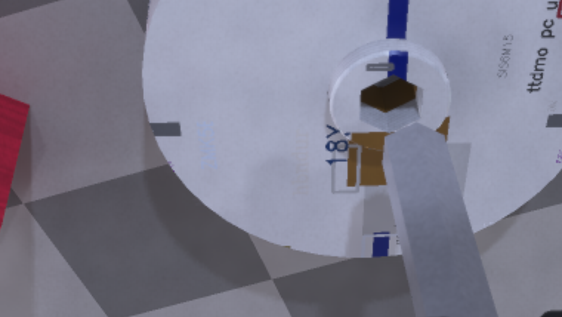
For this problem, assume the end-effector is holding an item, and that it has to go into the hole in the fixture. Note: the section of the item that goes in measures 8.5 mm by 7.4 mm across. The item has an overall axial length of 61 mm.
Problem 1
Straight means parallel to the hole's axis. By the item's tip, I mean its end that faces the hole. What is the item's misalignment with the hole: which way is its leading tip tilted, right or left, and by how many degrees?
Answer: Left, 2 degrees
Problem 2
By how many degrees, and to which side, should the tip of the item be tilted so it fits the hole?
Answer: 2° to the right
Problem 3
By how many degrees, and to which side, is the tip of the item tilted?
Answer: 2° to the left
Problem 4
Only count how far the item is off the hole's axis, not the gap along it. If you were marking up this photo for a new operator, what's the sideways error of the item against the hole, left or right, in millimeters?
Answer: Right, 1.6 mm
